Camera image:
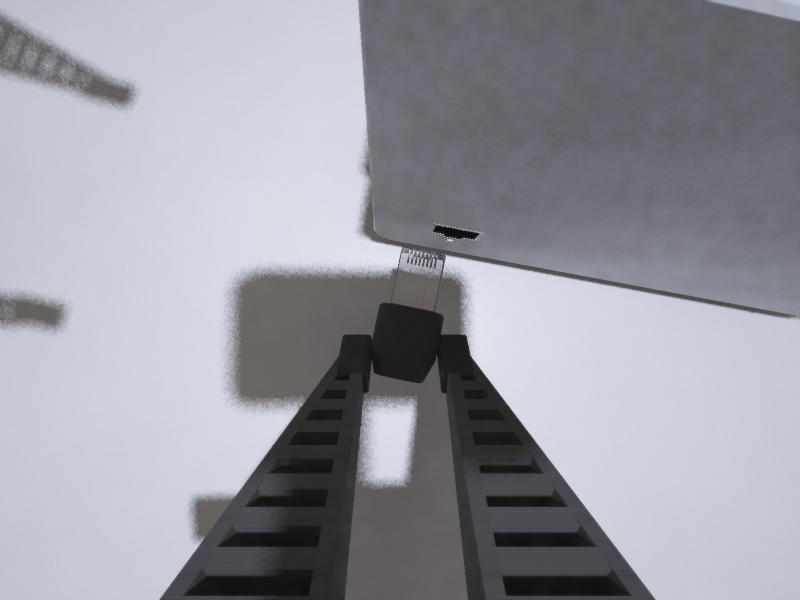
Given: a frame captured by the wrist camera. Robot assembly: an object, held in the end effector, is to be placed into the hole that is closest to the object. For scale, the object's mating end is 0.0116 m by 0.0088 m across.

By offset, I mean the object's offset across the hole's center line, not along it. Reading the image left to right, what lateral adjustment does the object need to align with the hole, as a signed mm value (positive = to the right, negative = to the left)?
+7.6 mm

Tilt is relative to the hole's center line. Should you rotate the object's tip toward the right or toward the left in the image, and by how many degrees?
Toward the left, 1.6°

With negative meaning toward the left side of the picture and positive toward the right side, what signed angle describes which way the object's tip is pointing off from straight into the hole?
+1.6°

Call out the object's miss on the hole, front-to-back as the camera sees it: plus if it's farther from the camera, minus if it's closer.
-3.0 mm

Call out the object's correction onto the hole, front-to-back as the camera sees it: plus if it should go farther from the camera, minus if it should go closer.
+3.0 mm

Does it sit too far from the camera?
No.
